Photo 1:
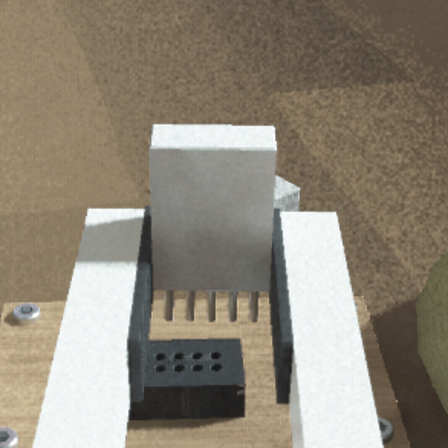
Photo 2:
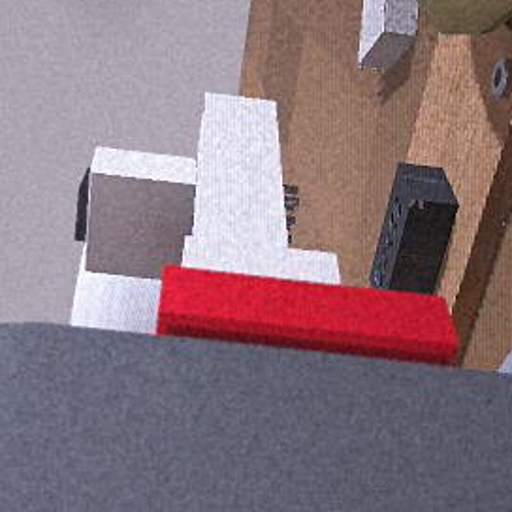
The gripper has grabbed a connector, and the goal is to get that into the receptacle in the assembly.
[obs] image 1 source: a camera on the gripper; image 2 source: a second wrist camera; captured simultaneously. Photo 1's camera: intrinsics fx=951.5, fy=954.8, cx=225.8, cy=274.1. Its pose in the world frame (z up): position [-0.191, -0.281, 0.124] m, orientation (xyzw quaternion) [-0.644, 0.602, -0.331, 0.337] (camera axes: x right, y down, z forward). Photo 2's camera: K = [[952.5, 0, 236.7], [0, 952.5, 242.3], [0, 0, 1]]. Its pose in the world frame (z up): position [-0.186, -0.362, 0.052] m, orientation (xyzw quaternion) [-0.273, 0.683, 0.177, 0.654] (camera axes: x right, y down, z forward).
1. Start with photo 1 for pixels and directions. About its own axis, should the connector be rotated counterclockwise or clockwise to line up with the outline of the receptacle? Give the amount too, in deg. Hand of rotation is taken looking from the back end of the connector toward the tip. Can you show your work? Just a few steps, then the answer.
Across its tip, its midline runs from (165, 312) to (257, 313)
Matched to the receptacle, that would run from (165, 314) to (257, 312)
So it's rolled about 3° clockwise
Answer: Counterclockwise, 3 degrees
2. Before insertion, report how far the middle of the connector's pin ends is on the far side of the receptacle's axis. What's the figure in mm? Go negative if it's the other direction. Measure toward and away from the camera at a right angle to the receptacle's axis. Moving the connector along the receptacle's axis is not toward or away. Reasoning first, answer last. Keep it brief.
Photo 1: tip at (211, 313), receptacle at (178, 361)
Photo 2: tip at (290, 233), receptacle at (388, 241)
Let g be the gap along the axis, d the offset away from photo 1's camera, and s the offset to the right in photo 1
s ≈ 5.8 mm
In photo 1 it looks 8.0 mm out along the axis: 0.78 g + 0.63 d - 0.01 s = 8.0
In photo 2 it looks 15.6 mm out along the axis: 0.97 g + 0.2 d - 0.12 s = 15.6
Solving: g = 19.0 mm, d = -10.8 mm
Answer: -10.8
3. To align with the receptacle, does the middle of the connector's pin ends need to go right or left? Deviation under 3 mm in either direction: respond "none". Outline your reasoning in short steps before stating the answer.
Tip at (211, 313), receptacle at (178, 361)
Gap along the axis ≈ 19.1 mm
Pushed straight in, it lands at (210, 400)
Its miss has a component of 31.9 px right
Scale that way ≈ 5.48 px/mm
Offset = 31.9 / 5.48 = 5.8 mm
Answer: Left
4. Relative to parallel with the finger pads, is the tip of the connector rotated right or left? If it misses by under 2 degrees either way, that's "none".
none
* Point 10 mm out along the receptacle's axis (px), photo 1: (177, 318)
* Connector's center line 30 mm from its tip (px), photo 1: (212, 150)
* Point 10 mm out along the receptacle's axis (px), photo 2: (332, 234)
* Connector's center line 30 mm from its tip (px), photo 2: (104, 211)
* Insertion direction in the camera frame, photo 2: [0.99, 0.12, 0.08]
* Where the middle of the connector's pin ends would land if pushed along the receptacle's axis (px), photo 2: (406, 247)
